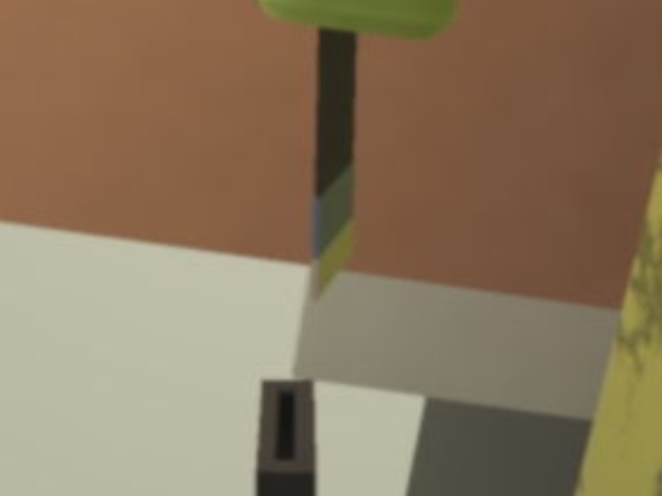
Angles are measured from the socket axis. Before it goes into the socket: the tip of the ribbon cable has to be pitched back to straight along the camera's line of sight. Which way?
Toward the lens
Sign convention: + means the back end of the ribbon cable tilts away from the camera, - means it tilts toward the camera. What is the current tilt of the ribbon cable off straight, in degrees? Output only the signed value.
-3
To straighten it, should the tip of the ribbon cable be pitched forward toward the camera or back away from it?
The tip should be pitched forward toward the camera.
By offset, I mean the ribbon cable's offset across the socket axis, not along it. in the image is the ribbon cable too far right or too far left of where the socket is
too far right
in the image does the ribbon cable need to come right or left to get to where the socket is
left
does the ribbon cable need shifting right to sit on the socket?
no
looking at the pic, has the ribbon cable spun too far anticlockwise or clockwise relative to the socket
clockwise
